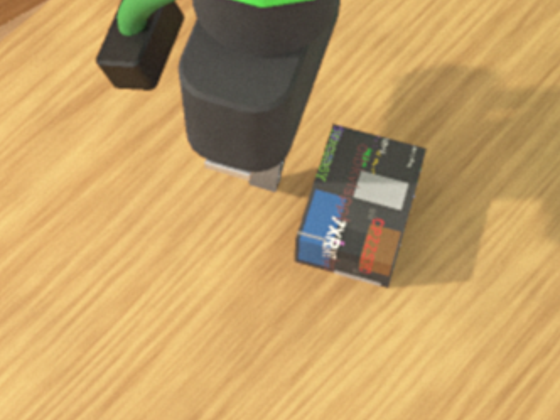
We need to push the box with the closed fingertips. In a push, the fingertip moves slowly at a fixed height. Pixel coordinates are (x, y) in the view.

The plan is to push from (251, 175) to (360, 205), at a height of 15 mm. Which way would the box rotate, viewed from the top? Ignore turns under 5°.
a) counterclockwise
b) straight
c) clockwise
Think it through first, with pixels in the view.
In the view, it goes mostly right.
The center of mass is at (360, 205).
The push's line passes through the center of mass.
Pushing right, through the center of mass, slides it with almost no turn.
Answer: b
